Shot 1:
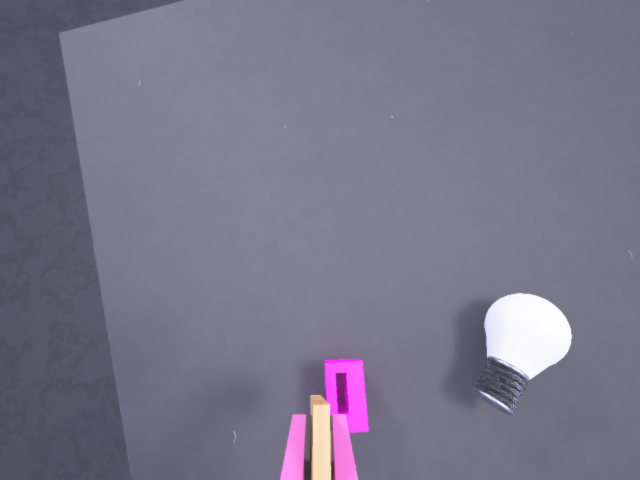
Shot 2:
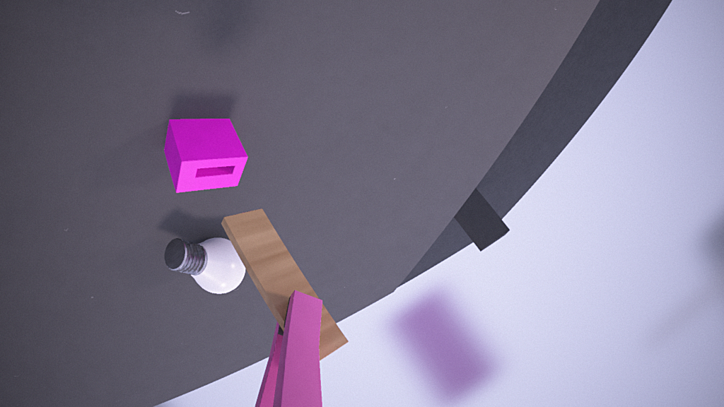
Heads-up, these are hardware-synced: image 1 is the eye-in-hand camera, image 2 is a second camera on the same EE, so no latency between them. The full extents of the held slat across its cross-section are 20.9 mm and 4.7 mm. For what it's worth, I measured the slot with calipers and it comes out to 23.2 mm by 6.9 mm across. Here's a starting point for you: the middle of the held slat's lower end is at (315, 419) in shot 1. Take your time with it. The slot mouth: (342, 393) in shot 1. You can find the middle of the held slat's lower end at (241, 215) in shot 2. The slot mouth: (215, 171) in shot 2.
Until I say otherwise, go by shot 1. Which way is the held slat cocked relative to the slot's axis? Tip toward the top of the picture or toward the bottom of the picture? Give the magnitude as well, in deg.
6° down

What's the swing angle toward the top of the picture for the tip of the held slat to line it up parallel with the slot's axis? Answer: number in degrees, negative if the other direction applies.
+6

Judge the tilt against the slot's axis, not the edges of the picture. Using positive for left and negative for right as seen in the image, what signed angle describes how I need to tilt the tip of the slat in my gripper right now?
-2°

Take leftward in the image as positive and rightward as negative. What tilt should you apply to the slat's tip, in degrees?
-2°

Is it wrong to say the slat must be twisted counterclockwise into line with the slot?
No

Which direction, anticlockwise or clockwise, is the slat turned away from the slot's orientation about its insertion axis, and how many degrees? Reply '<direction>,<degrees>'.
clockwise,3

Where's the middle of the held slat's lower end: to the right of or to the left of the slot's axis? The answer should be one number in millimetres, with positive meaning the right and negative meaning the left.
-16.2

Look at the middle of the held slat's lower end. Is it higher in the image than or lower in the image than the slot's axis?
lower

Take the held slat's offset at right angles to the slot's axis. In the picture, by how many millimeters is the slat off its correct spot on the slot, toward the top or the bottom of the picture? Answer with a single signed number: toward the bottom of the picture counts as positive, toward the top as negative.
+5.6 mm
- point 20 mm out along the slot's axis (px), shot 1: (344, 398)
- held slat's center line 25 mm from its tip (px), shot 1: (316, 426)
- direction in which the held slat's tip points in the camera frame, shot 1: [-0.04, 0.43, 0.90]
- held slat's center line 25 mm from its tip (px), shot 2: (268, 260)
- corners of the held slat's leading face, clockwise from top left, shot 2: (223, 216), (262, 208), (258, 214), (221, 223)
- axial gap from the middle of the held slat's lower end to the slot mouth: 43.9 mm
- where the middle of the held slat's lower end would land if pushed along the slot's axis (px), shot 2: (213, 150)
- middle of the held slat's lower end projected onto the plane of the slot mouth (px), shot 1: (316, 403)
